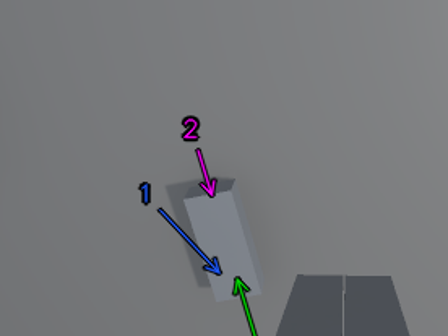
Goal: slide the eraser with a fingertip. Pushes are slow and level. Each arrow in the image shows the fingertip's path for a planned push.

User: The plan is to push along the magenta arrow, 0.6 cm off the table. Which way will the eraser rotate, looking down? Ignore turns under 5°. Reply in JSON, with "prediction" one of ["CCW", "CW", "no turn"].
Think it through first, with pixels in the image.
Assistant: The push goes from (198, 150) to (211, 194).
In the image, it goes mostly down.
The center of mass is at (225, 241).
The push's line passes through the center of mass.
Pushing down, through the center of mass, slides it with almost no turn.
Answer: {"prediction": "no turn"}
